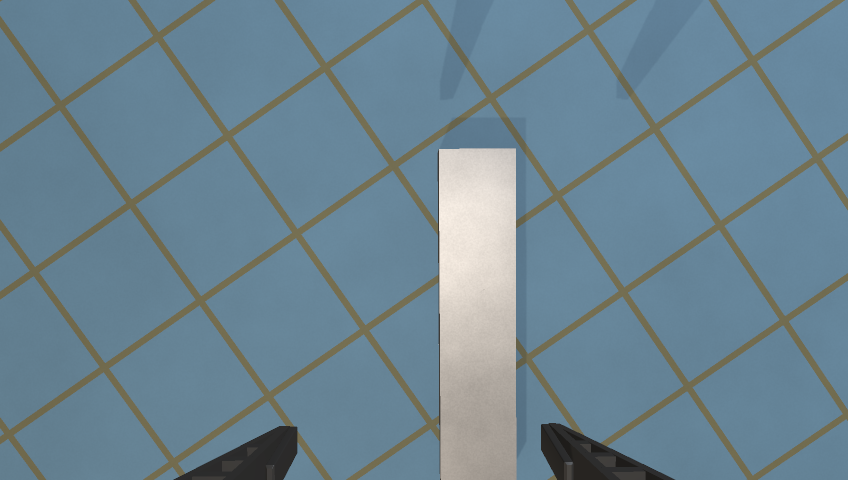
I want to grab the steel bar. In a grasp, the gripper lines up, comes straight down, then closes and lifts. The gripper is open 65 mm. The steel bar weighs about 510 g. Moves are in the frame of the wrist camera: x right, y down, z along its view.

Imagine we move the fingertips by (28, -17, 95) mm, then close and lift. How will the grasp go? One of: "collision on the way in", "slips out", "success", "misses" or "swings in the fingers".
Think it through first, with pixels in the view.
Open fingertips: (410, 320) and (556, 319)
Their height above the table: 4 mm
Way in: clear.
The fingers overlap it by 9 mm from their tips.
Width at the pads: 32 mm
Once gripped, the pads press on it head-on.
Weight: about 510 g
Center of mass: (476, 316), 2 mm horizontally from the middle of where it's gripped
The pads can hold that.
Answer: success
